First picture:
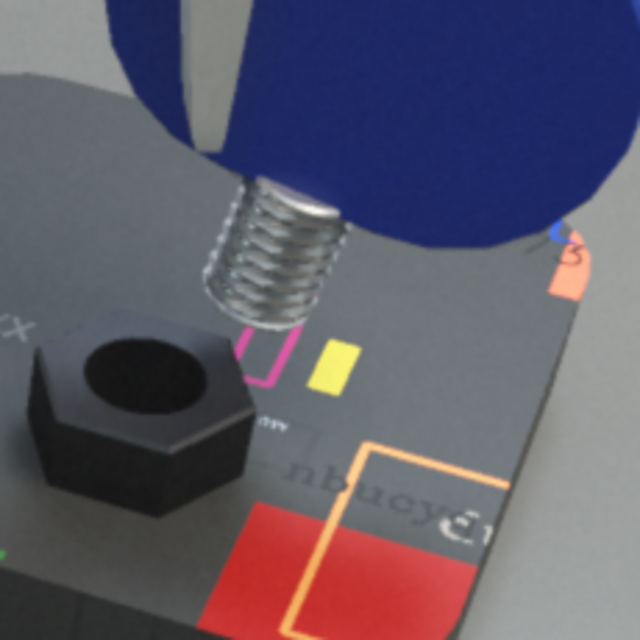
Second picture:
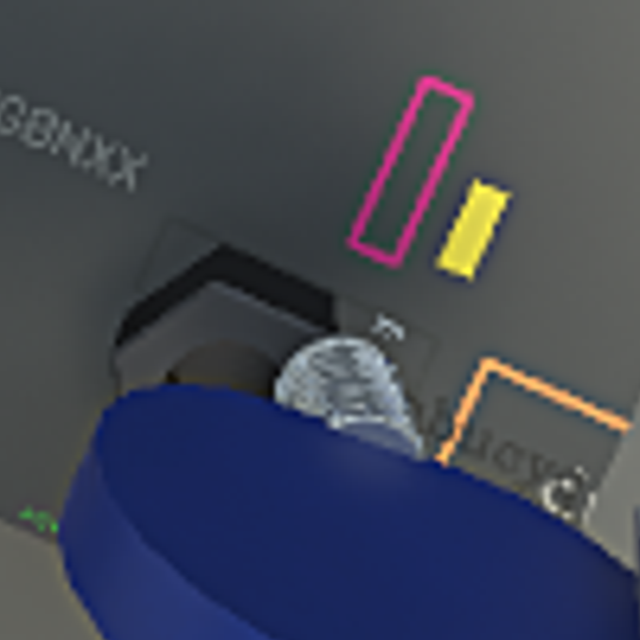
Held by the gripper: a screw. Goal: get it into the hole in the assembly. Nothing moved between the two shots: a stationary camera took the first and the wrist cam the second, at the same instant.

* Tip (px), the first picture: (254, 298)
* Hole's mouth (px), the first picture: (145, 375)
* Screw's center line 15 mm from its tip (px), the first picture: (319, 151)
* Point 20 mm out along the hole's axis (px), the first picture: (180, 178)
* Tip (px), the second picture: (335, 397)
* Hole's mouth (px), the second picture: (225, 407)
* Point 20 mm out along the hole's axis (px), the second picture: (194, 548)
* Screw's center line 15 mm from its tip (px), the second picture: (365, 502)
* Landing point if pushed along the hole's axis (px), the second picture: (339, 363)
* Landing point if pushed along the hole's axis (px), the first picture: (243, 351)
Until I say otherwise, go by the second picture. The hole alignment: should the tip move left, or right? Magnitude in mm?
8 mm left
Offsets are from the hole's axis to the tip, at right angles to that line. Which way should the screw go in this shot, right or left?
It should go left.
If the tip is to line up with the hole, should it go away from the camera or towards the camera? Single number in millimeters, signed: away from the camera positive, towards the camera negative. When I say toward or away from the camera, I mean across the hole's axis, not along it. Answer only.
+5
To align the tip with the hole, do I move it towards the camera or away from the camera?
Away
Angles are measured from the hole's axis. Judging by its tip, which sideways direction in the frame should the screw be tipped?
Right
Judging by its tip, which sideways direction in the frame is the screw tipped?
Left
